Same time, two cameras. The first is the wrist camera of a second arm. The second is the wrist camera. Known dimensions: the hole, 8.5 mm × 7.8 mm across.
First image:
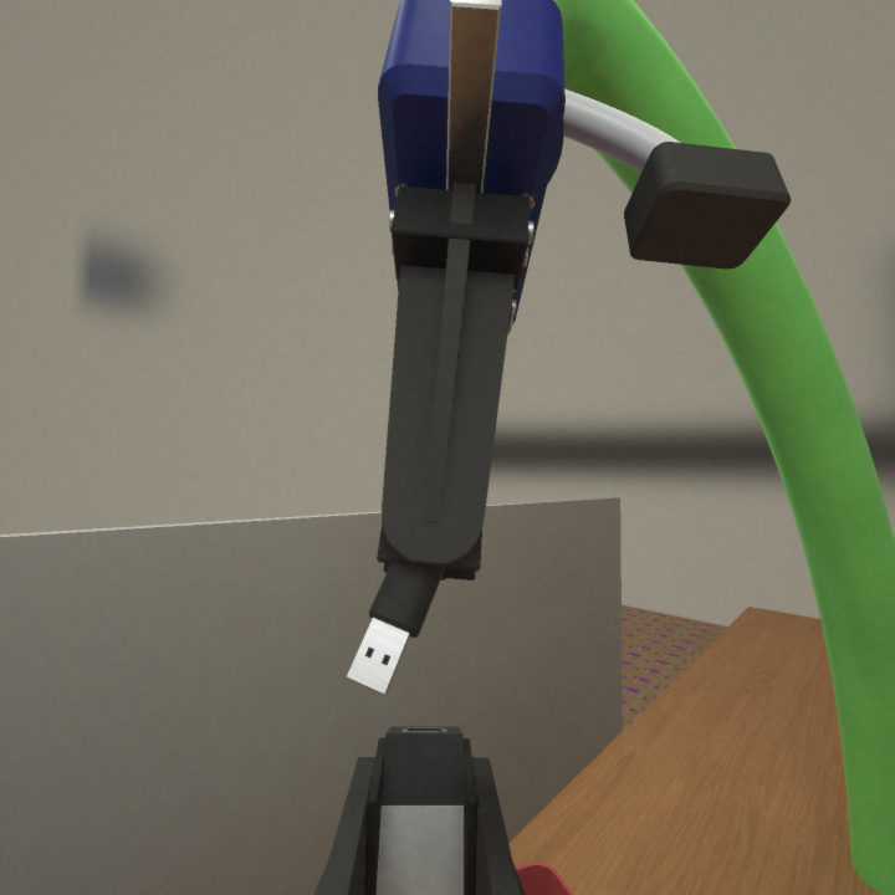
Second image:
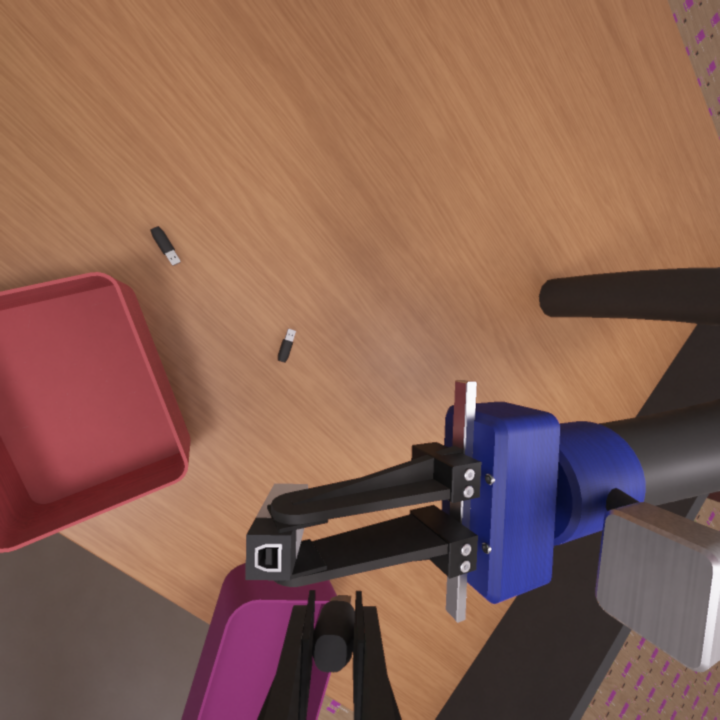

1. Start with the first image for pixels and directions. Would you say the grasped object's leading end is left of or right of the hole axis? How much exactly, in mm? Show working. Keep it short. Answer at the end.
Tip at (367, 687), hole at (424, 729)
Gap along the axis ≈ 9.6 mm
Pushed straight in, it lands at (362, 745)
Its miss has a component of 60.5 px left
Scale that way ≈ 4.67 px/mm
Offset = 60.5 / 4.67 = 13.0 mm
So: left, 13.0 mm
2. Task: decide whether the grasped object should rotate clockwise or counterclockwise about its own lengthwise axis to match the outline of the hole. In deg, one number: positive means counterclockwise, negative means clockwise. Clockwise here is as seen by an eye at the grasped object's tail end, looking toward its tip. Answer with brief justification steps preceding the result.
Across its tip, its midline runs from (348, 679) to (385, 695)
Matched to the hole, that would run from (348, 678) to (385, 695)
So it's rolled about 1° clockwise
So: 1
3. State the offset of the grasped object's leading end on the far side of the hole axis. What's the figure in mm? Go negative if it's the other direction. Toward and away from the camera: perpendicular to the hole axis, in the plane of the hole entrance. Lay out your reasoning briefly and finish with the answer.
The first image: tip at (367, 687), hole at (424, 729)
The second image: tip at (340, 607), hole at (268, 557)
Let g be the gap along the axis, d the offset away from the first image's camera, and s the offset to the right in the first image
s ≈ -12.9 mm
In the first image it looks 7.1 mm out along the axis: 1.0 g + 0.09 d = 7.1
In the second image it looks 30.3 mm across the axis (right is positive): -0.92 d - 0.39 s = 30.3
Solving: g = 9.6 mm, d = -27.5 mm
So: -27.5
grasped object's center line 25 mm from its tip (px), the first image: (417, 568)
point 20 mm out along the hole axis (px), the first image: (427, 639)
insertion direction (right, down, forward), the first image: [-0.01, 0.89, -0.45]
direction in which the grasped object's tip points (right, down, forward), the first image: [-0.36, 0.80, -0.47]
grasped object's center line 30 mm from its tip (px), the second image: (332, 644)
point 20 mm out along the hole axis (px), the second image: (253, 595)
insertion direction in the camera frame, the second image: [-0.01, -0.06, 1.00]
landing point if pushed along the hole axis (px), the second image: (342, 589)
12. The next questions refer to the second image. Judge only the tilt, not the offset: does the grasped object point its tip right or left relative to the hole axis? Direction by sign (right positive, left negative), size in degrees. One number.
6
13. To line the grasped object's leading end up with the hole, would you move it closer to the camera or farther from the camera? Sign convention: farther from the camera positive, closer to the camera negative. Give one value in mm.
-6.1
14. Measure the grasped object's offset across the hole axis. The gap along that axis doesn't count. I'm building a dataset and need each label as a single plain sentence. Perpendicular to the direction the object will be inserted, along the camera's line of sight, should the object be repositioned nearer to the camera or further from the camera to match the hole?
It should be repositioned nearer to the camera.
